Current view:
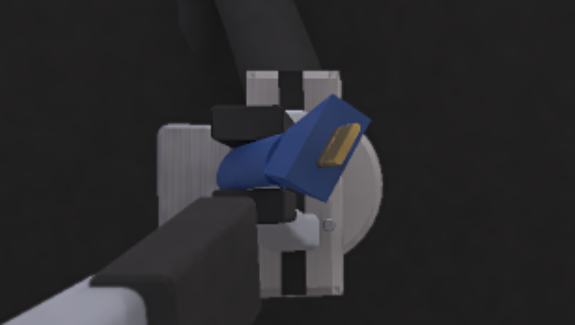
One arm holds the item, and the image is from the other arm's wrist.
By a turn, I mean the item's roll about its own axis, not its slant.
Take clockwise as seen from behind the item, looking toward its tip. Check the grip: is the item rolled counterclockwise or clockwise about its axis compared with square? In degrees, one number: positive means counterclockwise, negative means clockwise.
31

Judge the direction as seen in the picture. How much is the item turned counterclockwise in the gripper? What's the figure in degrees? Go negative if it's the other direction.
-31

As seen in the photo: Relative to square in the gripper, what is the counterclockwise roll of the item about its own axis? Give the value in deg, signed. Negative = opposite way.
-31
